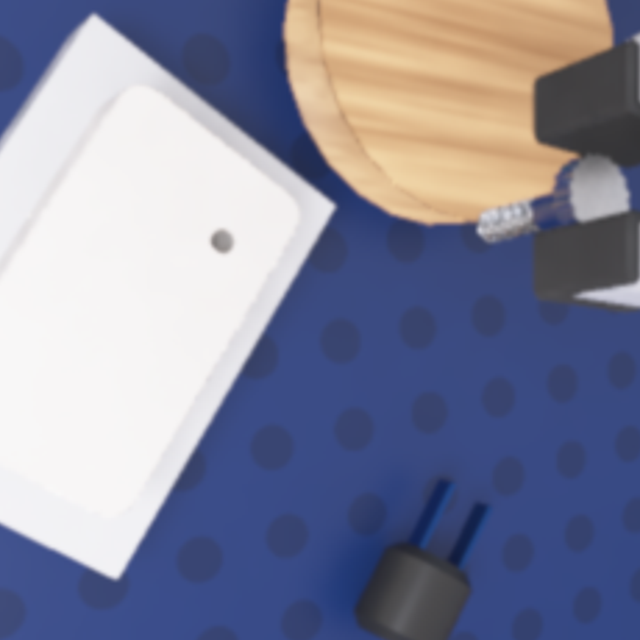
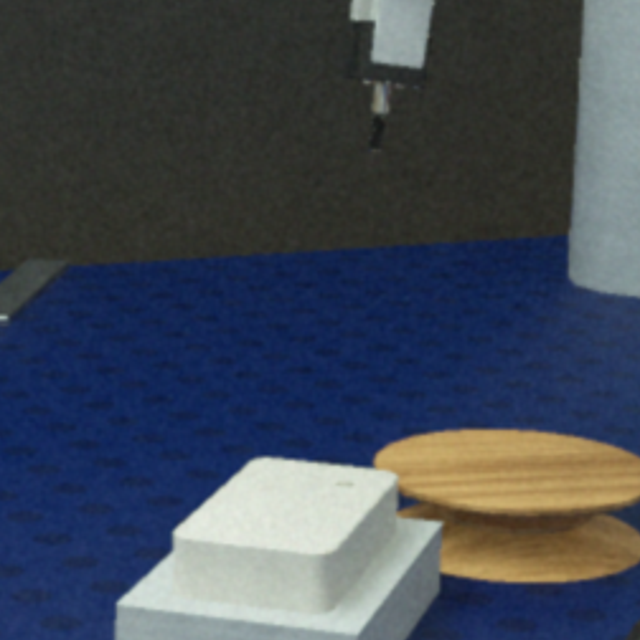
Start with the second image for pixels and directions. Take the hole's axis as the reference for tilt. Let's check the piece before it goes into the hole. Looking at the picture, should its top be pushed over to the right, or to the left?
Left
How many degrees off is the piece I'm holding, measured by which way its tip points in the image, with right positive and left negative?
-5.4°
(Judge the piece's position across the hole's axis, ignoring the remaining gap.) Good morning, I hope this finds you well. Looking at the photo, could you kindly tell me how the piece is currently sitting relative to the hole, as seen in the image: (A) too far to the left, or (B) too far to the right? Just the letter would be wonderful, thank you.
B
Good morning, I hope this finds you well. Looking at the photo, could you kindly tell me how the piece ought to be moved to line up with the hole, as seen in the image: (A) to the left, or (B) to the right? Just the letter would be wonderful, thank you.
A
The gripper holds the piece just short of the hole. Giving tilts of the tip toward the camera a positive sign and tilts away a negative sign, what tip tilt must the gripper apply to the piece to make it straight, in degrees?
-7.6°
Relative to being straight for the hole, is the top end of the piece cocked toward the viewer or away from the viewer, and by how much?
Away from the viewer, 7.6°
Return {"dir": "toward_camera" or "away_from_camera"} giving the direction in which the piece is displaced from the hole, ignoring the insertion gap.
{"dir": "toward_camera"}
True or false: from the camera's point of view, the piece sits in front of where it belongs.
True
